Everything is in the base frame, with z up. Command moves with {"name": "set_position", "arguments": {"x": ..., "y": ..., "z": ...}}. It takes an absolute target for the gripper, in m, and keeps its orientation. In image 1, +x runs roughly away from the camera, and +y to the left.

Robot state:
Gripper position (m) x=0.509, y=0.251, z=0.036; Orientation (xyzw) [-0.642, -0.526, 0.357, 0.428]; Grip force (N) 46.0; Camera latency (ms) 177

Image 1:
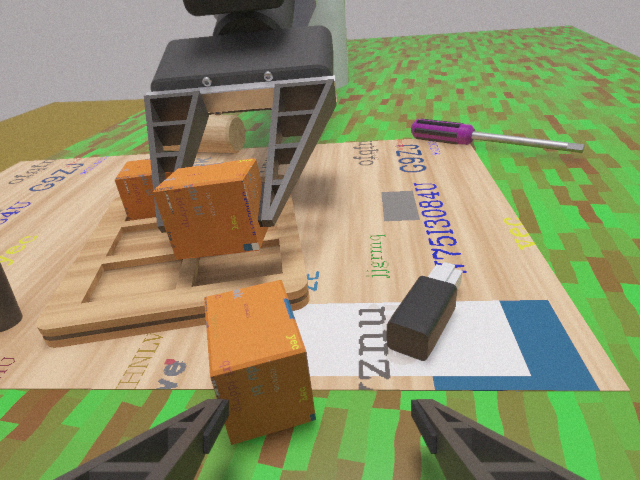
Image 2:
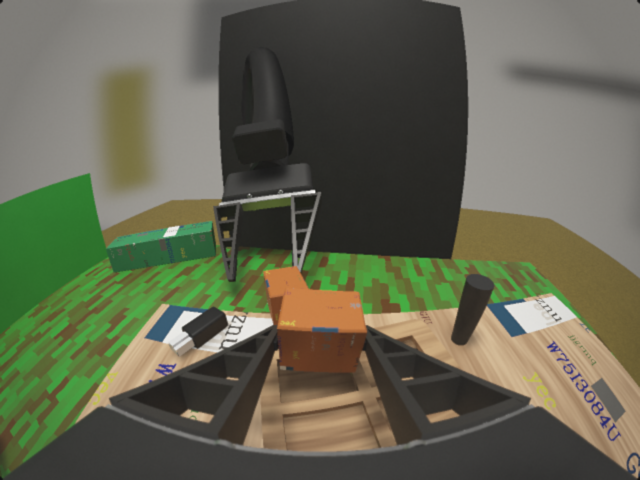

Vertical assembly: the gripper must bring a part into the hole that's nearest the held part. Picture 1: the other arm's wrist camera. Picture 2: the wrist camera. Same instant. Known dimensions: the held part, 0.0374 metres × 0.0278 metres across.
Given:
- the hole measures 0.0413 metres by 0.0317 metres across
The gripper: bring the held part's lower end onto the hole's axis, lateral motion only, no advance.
{"name": "set_position", "arguments": {"x": 0.514, "y": 0.248, "z": 0.036}}
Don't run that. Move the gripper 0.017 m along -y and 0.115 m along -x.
{"name": "set_position", "arguments": {"x": 0.394, "y": 0.234, "z": 0.036}}
